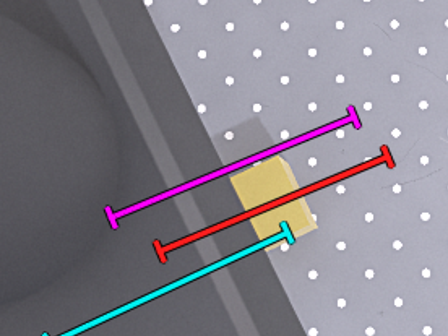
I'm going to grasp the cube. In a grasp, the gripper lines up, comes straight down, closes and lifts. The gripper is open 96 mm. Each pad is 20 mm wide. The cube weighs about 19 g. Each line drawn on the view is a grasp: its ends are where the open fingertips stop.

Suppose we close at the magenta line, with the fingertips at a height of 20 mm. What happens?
It's held firmly, and lifts cleanly.
